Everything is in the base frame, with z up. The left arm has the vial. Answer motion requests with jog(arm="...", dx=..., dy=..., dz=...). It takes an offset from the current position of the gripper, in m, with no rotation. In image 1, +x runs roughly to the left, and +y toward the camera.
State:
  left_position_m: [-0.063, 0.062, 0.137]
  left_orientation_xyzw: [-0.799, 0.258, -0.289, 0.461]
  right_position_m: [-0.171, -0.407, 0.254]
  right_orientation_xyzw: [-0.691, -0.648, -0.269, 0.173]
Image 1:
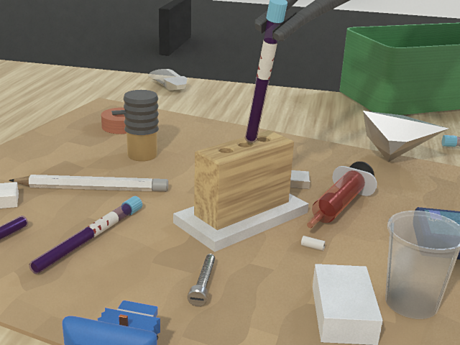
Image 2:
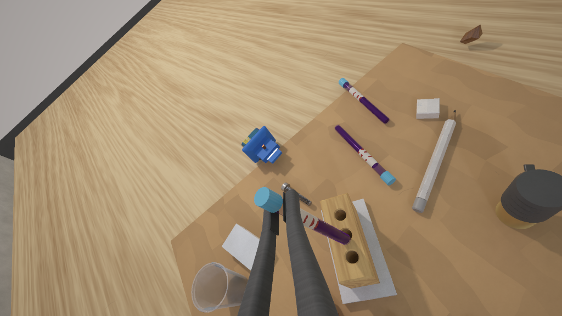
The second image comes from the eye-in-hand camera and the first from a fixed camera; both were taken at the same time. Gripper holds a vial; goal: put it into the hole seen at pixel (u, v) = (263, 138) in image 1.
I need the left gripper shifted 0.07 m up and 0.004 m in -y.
jog(arm="left", dx=0.000, dy=-0.004, dz=0.070)

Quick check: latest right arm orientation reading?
[-0.691, -0.648, -0.269, 0.173]
